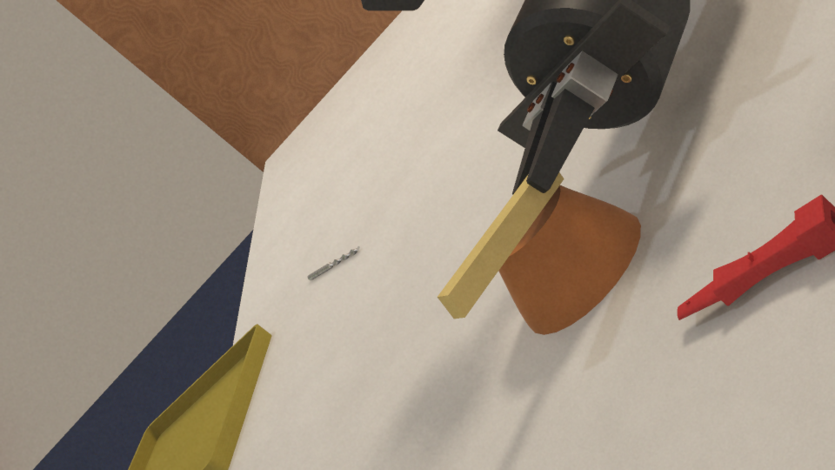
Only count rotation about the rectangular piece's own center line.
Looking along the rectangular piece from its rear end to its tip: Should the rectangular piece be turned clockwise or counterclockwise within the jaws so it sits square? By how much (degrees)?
Clockwise, 21°
